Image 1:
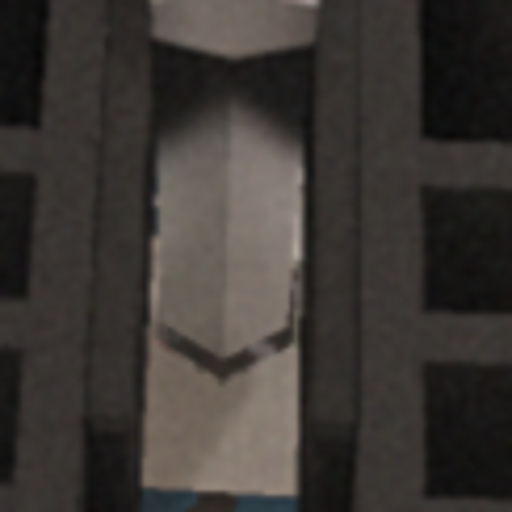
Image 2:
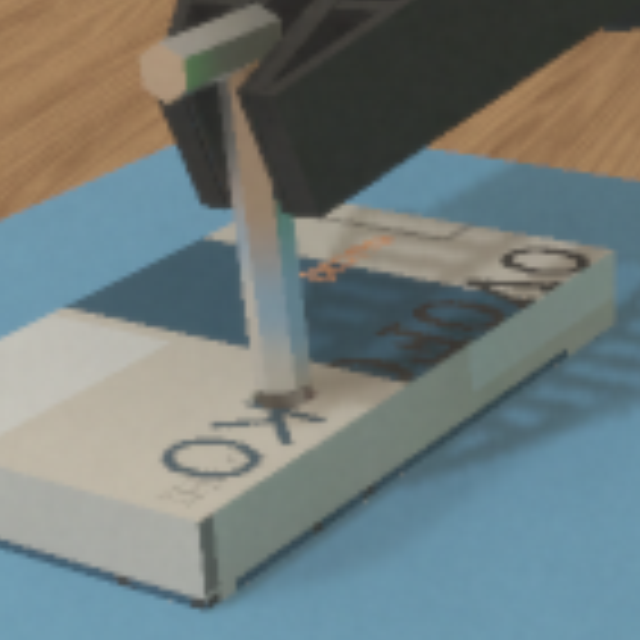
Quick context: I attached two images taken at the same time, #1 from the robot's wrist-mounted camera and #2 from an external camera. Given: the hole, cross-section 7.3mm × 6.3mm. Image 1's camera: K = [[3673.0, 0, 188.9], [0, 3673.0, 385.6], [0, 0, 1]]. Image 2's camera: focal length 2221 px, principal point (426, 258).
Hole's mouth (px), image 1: (226, 302)
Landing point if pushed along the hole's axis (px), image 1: (226, 300)
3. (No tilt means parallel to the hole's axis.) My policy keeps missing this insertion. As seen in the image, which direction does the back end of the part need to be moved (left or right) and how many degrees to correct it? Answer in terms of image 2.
Right, 2 degrees
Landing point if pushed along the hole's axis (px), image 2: (284, 395)
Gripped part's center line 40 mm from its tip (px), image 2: (243, 41)
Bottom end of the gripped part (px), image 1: (225, 292)
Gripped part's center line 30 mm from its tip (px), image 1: (233, 44)
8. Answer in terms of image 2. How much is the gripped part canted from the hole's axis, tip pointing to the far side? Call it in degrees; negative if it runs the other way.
-2
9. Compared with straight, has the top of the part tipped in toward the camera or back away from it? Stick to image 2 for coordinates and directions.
It has tipped 2 degrees back away from the camera.
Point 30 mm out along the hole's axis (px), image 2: (265, 142)
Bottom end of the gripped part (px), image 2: (283, 385)
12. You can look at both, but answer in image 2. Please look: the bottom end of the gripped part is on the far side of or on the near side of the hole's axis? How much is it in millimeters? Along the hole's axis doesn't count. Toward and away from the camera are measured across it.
Near side, 0.1 mm
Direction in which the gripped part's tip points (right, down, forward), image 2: [0.09, 0.94, 0.32]
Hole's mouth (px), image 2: (284, 394)
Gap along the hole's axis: 1.2 mm
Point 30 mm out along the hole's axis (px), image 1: (196, 54)
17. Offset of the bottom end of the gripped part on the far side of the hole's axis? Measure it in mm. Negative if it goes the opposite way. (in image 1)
0.1
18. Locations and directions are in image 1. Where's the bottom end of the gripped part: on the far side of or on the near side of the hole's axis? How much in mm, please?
Far side, 0.1 mm
